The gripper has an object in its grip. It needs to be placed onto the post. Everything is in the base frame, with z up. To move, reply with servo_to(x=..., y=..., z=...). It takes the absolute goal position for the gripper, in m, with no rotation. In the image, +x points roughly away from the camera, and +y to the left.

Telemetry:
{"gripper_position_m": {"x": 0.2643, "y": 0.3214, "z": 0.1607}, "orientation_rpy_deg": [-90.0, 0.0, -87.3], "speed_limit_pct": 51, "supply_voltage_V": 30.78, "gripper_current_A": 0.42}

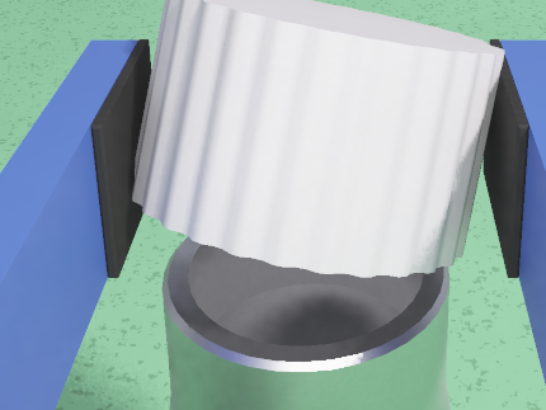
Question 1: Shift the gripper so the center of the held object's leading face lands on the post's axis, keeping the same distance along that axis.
servo_to(x=0.2652, y=0.3205, z=0.1607)

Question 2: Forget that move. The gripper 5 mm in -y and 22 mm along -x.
servo_to(x=0.2423, y=0.3164, z=0.1607)
